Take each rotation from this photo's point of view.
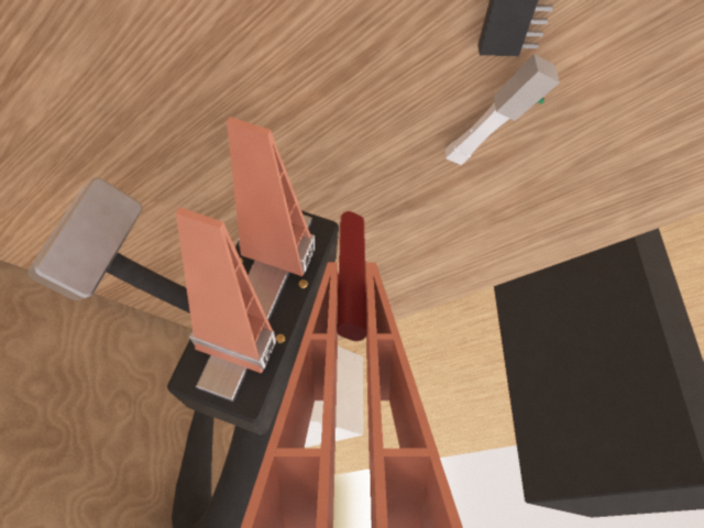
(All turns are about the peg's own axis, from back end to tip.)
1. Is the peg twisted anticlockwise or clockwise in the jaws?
clockwise

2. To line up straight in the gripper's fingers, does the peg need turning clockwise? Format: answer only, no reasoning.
no

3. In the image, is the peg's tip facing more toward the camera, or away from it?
away
